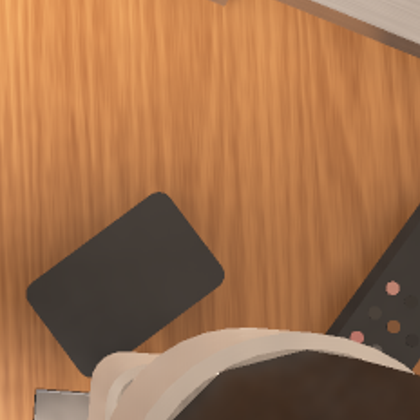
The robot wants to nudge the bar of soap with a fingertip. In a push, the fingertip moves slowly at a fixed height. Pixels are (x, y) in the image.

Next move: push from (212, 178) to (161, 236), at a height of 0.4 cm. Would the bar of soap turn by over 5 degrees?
No.
